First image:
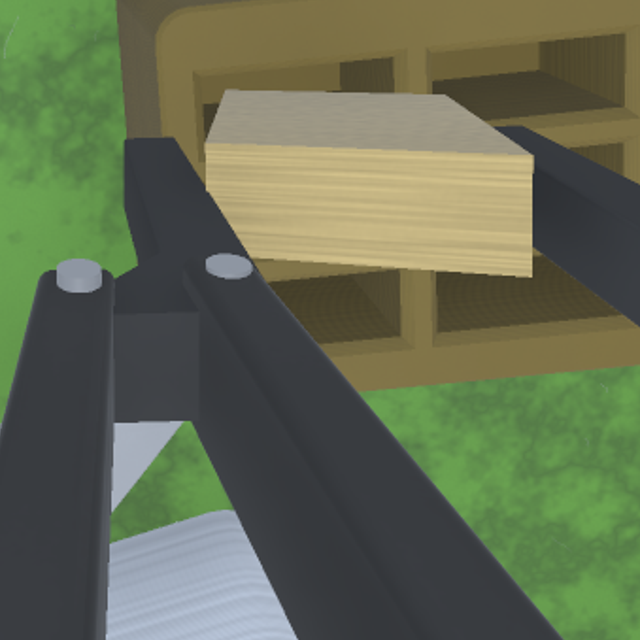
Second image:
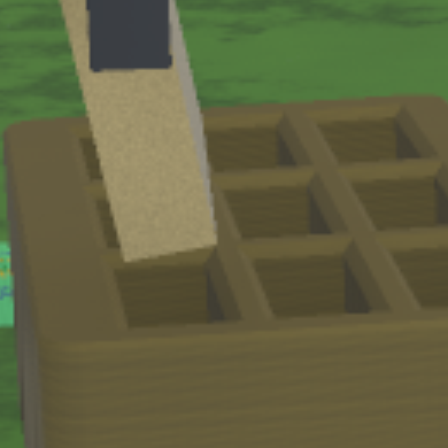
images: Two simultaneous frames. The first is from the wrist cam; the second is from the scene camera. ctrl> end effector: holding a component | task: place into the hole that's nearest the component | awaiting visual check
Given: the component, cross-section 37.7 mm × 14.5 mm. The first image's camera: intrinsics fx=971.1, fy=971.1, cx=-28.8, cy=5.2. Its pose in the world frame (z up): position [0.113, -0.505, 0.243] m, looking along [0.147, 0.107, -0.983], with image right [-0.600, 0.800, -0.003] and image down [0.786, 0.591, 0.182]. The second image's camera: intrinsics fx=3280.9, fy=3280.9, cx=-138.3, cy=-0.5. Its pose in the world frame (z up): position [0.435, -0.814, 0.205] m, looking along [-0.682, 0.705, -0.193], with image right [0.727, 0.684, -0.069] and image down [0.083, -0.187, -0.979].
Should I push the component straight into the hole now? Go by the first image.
Not yet. Swing the component's tail end 17° right and 8° down in the image, pivoting on its leading end. Roll it 4° counterclockwise, as seen from its tail end. Then push it straight in.
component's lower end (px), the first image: (331, 131)
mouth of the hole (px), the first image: (301, 106)
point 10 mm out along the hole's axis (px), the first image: (319, 121)
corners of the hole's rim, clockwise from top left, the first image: (203, 79), (397, 59), (399, 133), (207, 152)
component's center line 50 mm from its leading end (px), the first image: (354, 189)
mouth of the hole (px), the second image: (168, 286)
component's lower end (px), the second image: (164, 189)
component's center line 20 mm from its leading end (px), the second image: (139, 82)
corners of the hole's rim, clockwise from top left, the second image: (112, 257), (204, 250), (229, 318), (129, 324)
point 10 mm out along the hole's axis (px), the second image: (165, 225)
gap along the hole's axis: 1.59 cm
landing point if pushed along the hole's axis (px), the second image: (169, 286)
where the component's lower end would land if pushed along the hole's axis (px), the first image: (302, 107)
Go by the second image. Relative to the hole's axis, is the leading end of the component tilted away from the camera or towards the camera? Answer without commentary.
away
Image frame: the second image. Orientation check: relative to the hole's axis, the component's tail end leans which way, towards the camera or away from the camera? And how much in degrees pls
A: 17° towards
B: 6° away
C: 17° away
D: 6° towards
A
